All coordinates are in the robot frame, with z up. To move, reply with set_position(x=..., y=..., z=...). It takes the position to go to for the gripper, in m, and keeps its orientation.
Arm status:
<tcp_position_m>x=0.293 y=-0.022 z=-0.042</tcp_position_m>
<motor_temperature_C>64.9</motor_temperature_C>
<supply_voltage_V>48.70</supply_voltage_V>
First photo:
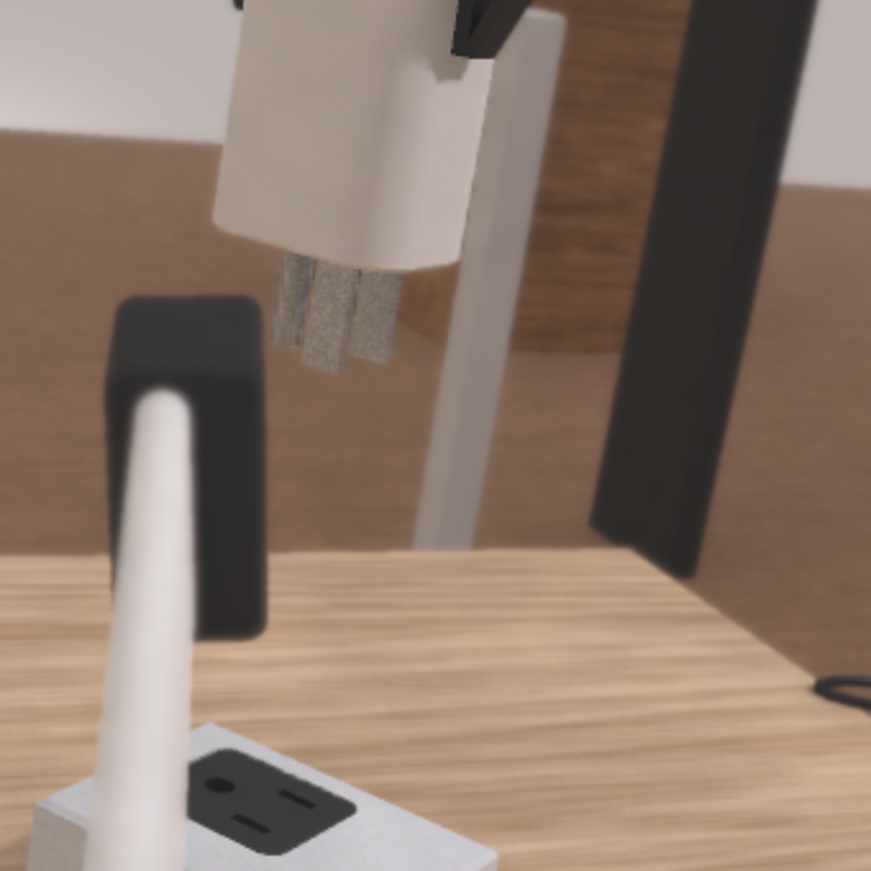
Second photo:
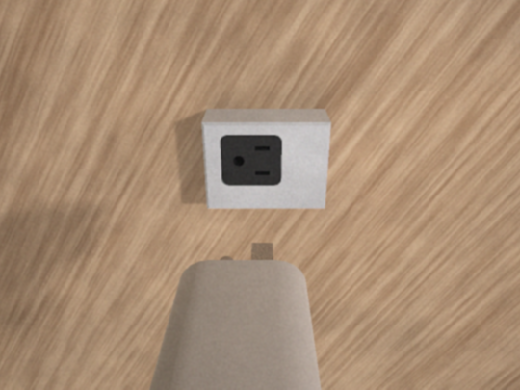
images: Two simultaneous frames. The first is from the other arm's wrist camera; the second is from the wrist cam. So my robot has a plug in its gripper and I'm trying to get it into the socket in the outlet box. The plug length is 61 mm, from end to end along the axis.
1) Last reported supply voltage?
48.70 V
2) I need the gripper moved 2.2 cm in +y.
set_position(x=0.293, y=0.000, z=-0.042)
